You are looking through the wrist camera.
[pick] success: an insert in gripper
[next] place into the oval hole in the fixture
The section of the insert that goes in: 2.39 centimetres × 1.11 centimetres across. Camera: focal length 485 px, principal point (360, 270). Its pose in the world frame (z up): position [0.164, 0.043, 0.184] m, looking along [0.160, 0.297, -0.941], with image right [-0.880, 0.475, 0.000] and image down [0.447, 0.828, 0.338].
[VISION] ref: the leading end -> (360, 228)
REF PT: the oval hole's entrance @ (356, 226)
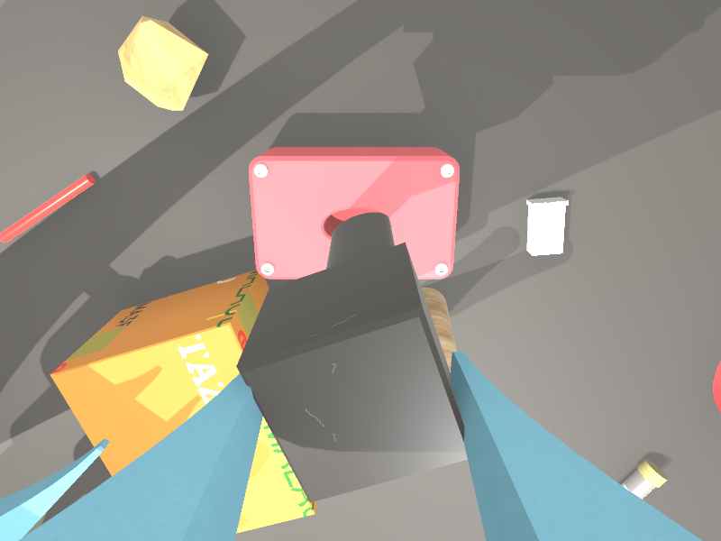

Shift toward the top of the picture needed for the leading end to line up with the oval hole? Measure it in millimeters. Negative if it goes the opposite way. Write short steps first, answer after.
Leading end at (360, 228), oval hole at (356, 226)
Gap along the axis ≈ 8.7 mm
Pushed straight in, it lands at (360, 223)
Its miss has a component of 3.5 px toward the top of the picture
Scale that way ≈ 2.37 px/mm
Offset = 3.5 / 2.37 = 1.5 mm
Answer: -1.5

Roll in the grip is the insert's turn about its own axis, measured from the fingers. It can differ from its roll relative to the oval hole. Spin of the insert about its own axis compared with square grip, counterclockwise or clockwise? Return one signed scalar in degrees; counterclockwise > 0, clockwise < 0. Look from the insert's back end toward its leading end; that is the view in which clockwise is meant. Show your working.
Across its leading end, its midline runs from (333, 238) to (388, 218)
Square in the fingers, that would run from (331, 228) to (390, 228)
So it's rolled about 20° counterclockwise
Answer: 20

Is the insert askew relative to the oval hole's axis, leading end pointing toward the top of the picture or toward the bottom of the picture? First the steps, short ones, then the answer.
Leading end at (360, 228)
50 mm back along its center line: (360, 278)
If it were straight, that would be at (360, 271)
The difference has a component of 6.9 px toward the bottom of the picture
At about 3.16 px/mm, that's 6.9 / 3.16 = 2.2 mm
Its back end leans asin(2.2 / 50) = 3° that way, so its leading end points toward the top of the picture
Answer: Up

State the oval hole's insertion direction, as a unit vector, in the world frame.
[0.00, 0.00, -1.00]

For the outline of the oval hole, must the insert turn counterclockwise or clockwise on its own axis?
Clockwise

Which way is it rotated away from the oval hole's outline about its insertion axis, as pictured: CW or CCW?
CCW

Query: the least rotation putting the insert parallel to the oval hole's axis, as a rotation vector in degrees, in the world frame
[2, -1, 0]

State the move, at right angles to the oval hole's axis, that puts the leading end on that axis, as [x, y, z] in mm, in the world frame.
[2.2, 0.5, 0.0]

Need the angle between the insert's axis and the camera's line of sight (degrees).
17

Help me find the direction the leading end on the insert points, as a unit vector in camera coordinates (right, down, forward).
[0.00, -0.38, 0.93]

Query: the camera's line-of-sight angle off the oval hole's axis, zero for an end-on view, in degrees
15
